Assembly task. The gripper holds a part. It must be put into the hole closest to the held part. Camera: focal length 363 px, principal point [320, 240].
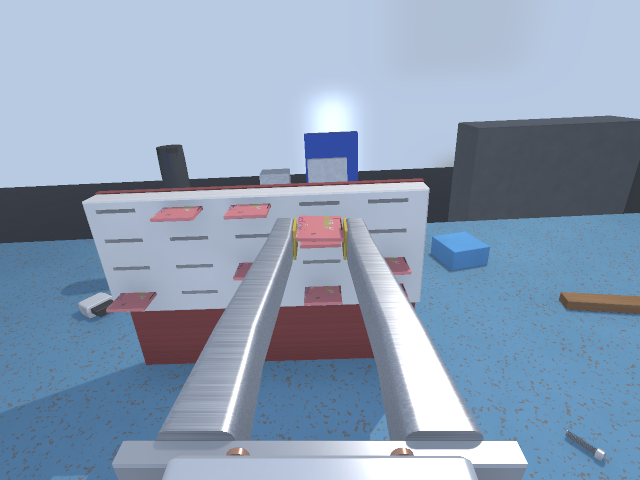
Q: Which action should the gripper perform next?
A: Turn the part 2.3° counterclockwise, as seen from its tail end. Move the part 1 mm left and 3 mm to the near side. Then slide it straight in.
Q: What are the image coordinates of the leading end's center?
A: [320, 217]
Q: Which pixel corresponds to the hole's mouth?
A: [319, 203]
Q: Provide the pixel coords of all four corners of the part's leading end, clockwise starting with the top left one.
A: [299, 215], [341, 215], [341, 219], [299, 219]
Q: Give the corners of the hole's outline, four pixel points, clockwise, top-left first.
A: [299, 202], [339, 200], [339, 204], [299, 206]
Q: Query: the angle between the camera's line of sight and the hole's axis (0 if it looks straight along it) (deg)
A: 18.0°
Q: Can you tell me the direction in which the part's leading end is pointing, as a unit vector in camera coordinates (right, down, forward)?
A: [0.00, -0.40, 0.92]
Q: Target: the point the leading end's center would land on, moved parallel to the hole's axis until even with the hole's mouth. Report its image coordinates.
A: [320, 208]
